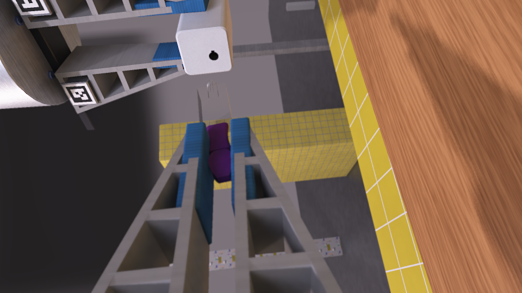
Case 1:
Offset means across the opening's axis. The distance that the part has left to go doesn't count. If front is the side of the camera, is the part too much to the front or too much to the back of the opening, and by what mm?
Too much to the front, 1.9 mm.
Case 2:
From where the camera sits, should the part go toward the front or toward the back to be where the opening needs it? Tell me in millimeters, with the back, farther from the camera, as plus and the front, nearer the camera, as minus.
+1.9 mm
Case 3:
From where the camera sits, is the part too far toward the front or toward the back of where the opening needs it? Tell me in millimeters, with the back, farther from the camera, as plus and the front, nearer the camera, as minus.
-1.9 mm
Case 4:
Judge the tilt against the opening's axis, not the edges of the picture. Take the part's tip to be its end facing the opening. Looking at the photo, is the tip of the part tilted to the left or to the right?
To the left.
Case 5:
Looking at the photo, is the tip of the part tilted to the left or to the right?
To the left.
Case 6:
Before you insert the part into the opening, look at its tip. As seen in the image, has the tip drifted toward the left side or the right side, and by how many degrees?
The left side, 5.7 degrees
